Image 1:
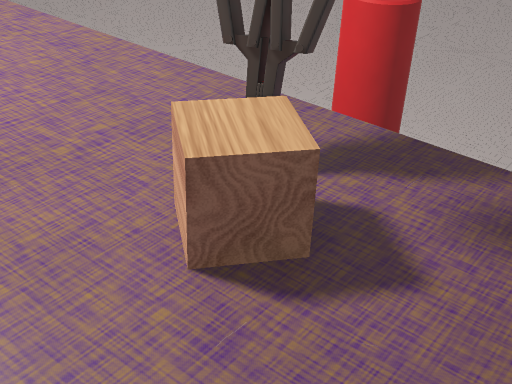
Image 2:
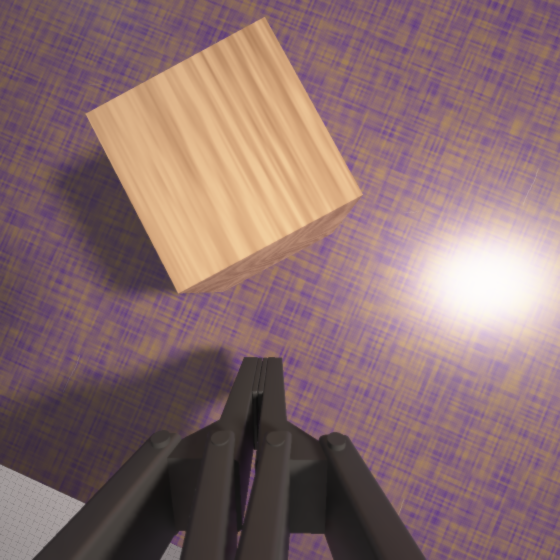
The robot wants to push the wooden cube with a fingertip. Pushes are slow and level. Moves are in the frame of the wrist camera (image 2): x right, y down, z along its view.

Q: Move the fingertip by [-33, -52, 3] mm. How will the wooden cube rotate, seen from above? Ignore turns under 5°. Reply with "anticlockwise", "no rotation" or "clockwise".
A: clockwise

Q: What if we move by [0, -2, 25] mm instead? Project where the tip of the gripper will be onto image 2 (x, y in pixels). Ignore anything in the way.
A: [266, 361]

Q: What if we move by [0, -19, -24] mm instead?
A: [259, 349]
